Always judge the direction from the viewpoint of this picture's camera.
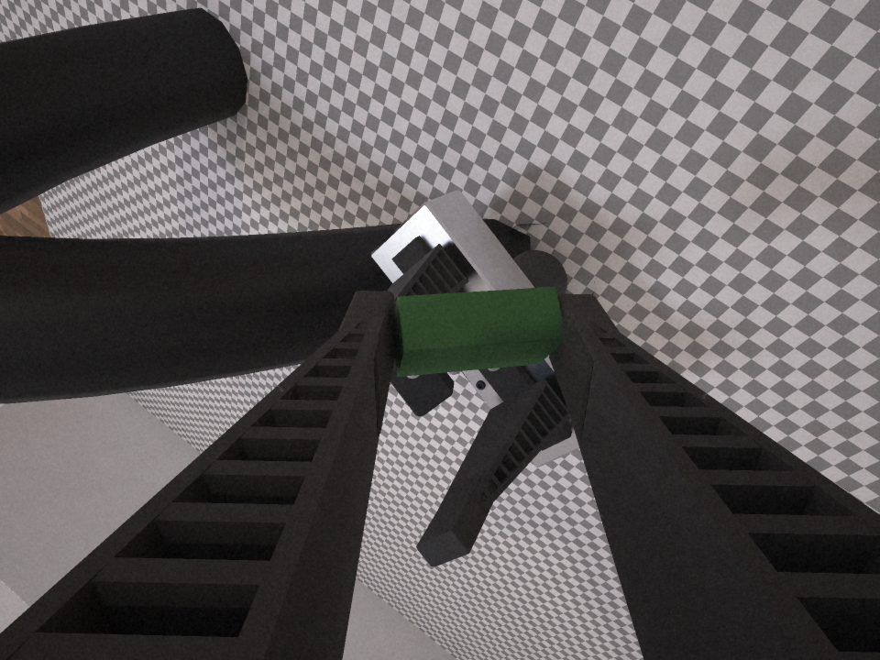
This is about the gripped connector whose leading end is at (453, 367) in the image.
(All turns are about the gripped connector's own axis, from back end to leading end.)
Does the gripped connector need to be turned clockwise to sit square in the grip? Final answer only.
yes

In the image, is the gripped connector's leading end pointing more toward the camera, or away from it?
away
